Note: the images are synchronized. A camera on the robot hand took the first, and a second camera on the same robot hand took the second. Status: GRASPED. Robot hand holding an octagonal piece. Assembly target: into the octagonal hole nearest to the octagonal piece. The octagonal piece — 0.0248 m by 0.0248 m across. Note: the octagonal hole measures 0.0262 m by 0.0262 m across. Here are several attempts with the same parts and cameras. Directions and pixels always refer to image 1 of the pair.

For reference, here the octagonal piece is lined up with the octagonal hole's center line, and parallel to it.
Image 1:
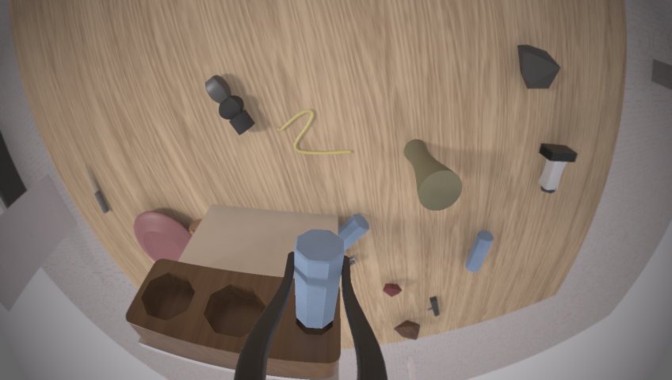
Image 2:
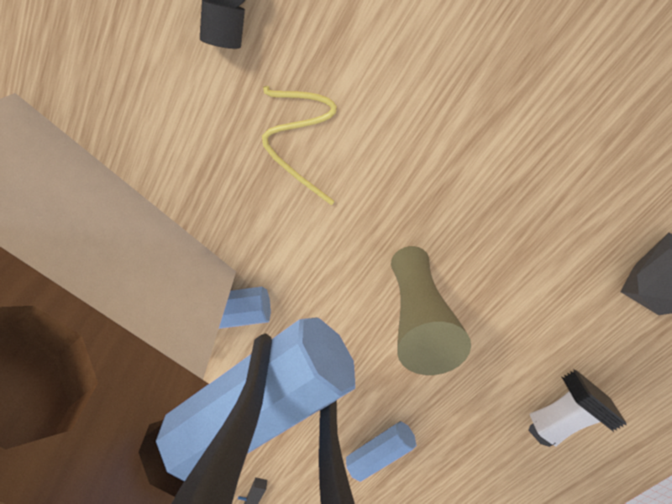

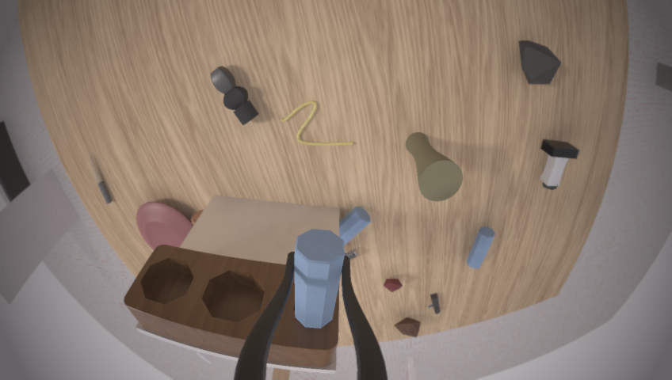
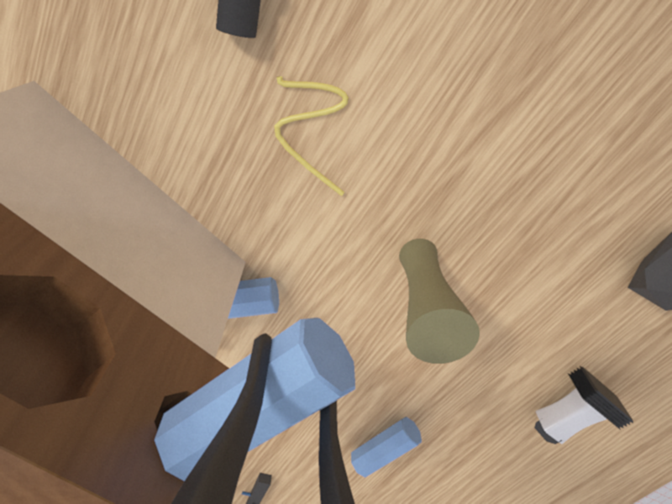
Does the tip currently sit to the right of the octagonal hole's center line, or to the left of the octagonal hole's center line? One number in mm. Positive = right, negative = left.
0.9
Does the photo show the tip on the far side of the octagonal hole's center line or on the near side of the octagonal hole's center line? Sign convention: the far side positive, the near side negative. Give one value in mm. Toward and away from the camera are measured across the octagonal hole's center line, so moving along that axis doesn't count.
-6.8
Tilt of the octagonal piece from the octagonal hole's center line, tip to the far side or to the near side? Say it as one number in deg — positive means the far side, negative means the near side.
0.0
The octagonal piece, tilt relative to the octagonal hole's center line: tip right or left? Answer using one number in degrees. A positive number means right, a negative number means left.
-0.5

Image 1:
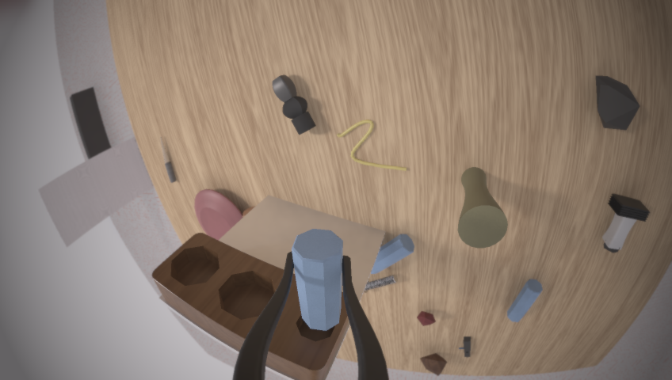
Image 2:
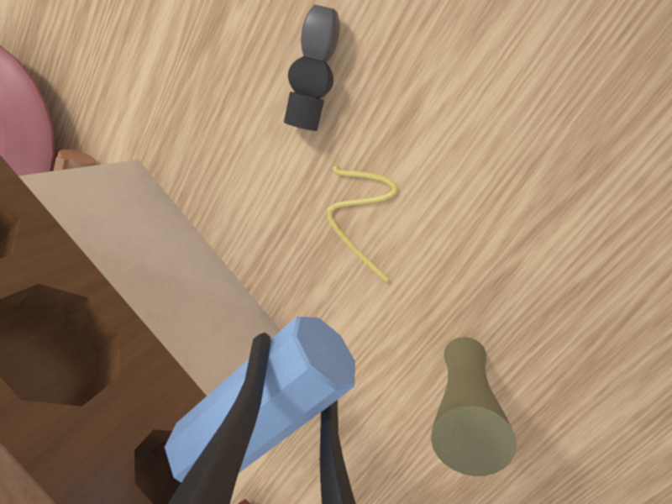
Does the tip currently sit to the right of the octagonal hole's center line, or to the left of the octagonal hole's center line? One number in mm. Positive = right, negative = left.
3.4
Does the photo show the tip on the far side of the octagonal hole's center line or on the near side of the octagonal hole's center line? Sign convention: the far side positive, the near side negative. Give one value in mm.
1.0
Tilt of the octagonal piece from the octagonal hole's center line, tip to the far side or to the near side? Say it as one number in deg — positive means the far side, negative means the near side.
-1.5
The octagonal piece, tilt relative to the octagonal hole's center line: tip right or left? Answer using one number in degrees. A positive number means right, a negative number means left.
4.9

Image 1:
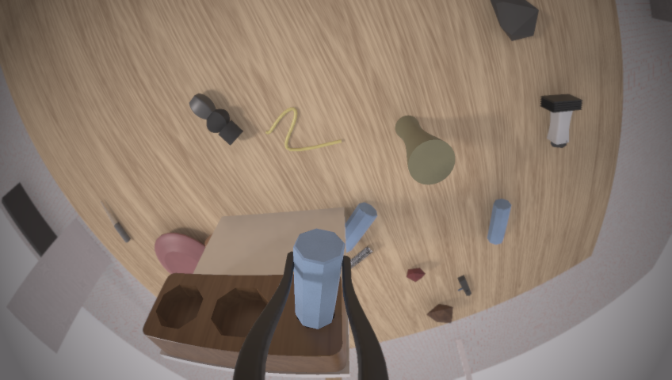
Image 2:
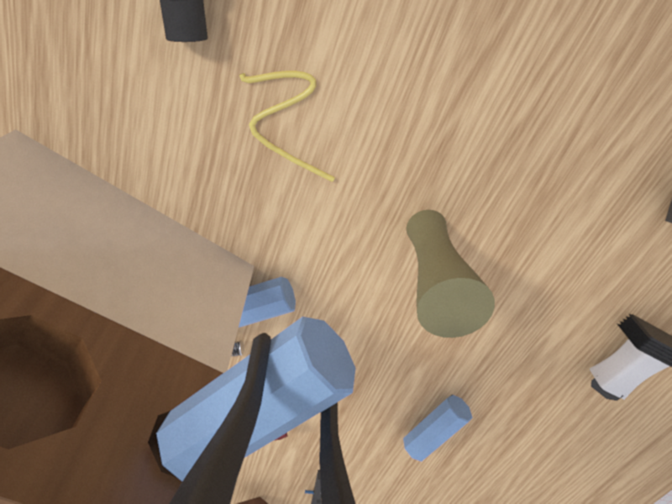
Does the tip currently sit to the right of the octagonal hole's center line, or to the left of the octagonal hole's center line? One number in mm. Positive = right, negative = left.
-0.8
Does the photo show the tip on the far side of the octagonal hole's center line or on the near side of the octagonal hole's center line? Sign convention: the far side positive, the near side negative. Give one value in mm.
-2.6
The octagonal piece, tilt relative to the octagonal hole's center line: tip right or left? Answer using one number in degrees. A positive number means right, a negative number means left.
-11.0
